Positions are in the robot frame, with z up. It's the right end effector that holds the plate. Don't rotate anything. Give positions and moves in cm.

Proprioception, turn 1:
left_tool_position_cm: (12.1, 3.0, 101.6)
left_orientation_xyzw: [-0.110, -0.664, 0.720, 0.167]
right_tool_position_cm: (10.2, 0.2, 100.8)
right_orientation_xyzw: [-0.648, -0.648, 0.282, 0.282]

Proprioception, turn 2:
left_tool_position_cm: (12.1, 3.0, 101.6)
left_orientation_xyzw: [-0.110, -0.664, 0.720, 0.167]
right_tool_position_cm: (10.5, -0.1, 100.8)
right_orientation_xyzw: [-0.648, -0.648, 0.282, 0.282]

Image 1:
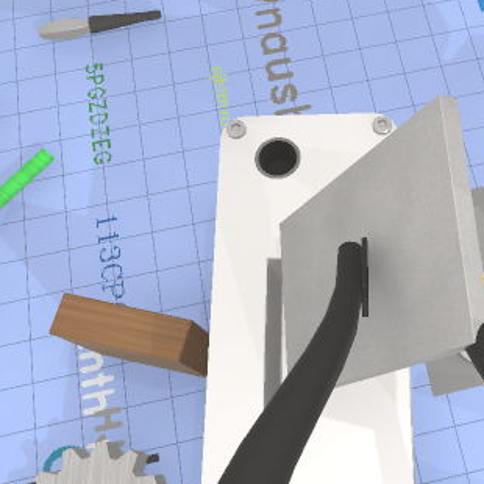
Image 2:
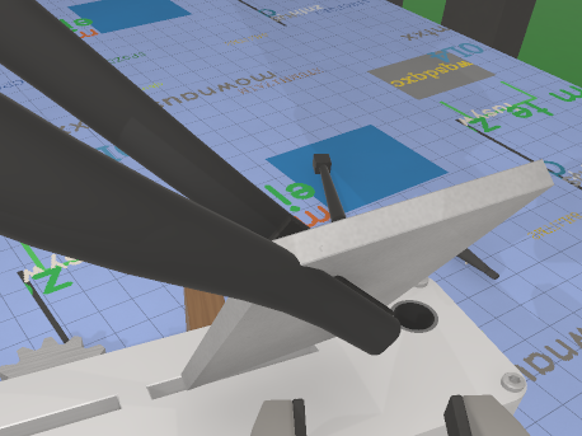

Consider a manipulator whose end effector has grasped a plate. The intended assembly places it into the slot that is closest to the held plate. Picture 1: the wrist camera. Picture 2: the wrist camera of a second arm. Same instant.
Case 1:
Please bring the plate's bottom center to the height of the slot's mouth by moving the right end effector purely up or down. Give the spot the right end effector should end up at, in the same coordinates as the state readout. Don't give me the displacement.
(10.5, -0.1, 99.8)
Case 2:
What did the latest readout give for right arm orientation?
[-0.648, -0.648, 0.282, 0.282]
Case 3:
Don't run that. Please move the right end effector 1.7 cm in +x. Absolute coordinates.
(12.2, -0.1, 100.8)
